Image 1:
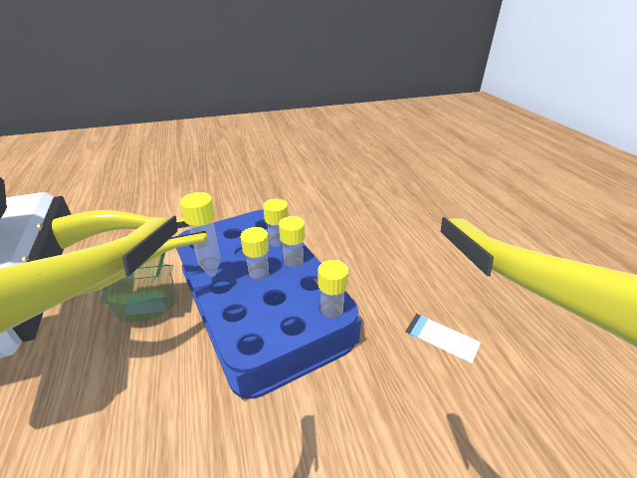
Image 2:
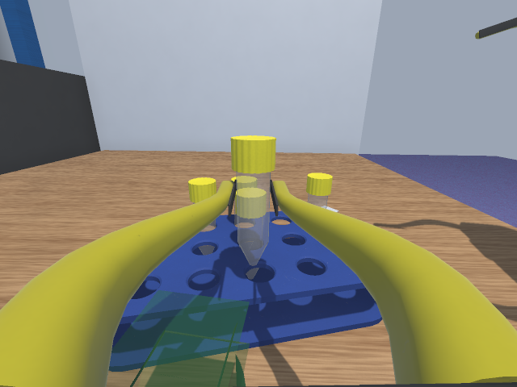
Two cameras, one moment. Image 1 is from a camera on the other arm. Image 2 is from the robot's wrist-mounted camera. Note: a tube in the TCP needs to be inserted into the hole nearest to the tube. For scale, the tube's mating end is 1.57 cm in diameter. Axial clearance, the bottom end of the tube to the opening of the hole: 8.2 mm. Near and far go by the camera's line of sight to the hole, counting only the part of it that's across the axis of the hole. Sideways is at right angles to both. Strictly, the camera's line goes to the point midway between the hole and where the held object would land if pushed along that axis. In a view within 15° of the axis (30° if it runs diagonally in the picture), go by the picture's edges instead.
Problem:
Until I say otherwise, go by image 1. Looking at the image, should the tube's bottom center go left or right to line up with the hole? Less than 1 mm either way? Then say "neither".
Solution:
Right
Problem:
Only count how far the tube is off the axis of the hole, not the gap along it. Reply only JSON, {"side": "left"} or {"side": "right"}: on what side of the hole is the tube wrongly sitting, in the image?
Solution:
{"side": "left"}
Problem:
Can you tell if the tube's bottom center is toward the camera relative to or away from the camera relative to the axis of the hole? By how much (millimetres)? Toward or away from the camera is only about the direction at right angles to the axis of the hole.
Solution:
Away, 3.8 mm
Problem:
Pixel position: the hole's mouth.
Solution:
[221, 285]
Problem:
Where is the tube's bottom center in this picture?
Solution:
[212, 275]
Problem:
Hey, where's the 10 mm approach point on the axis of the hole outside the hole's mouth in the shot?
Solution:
[218, 275]
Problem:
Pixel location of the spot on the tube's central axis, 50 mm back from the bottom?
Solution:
[200, 219]
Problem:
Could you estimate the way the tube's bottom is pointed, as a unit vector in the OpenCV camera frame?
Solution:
[0.00, 0.80, 0.60]
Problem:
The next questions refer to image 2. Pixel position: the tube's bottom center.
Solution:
[253, 263]
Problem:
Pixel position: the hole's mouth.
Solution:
[259, 271]
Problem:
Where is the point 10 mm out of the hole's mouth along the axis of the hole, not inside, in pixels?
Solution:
[260, 255]
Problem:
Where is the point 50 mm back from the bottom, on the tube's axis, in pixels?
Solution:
[253, 170]
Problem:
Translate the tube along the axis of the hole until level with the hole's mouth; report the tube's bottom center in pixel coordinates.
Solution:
[253, 276]
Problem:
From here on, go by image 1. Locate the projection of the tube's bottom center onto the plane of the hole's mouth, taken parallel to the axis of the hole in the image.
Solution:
[214, 283]
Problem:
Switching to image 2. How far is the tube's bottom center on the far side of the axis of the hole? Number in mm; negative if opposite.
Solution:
-4.4
